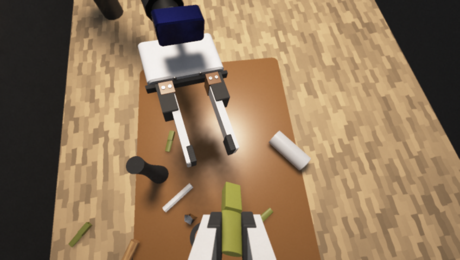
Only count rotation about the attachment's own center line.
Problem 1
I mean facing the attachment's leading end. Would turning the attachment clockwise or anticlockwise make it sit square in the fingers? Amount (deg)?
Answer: 20° clockwise
